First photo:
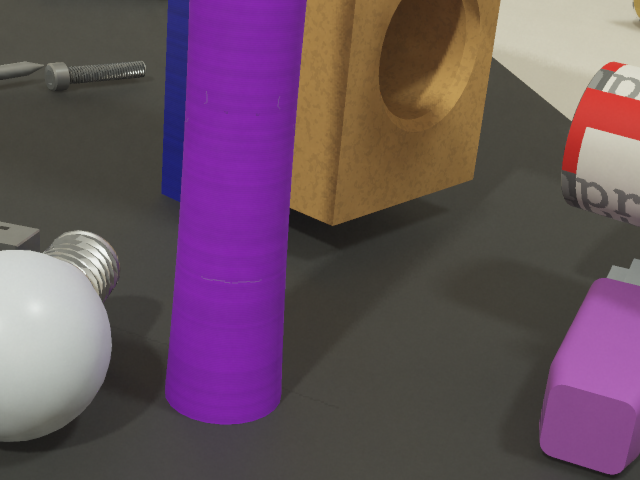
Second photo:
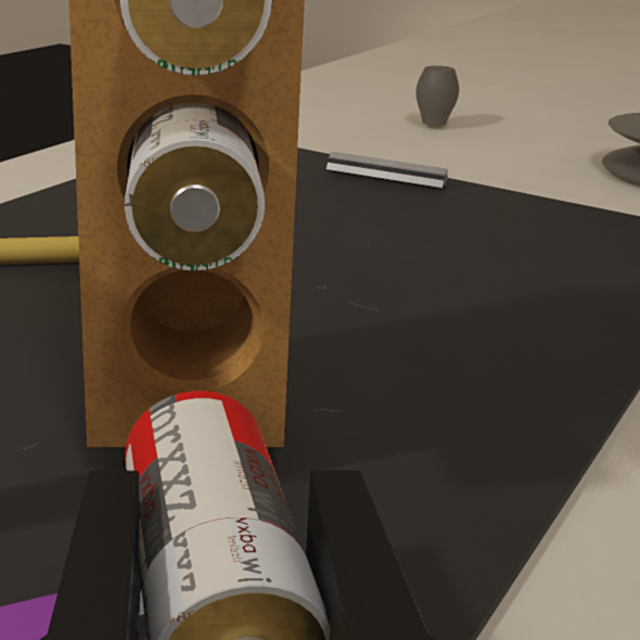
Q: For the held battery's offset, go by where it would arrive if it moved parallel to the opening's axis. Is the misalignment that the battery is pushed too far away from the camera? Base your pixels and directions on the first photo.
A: Yes
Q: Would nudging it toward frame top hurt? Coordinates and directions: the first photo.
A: No
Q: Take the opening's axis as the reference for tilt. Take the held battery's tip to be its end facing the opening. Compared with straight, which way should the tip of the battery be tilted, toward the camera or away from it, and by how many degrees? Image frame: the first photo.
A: Away from the camera, 7°
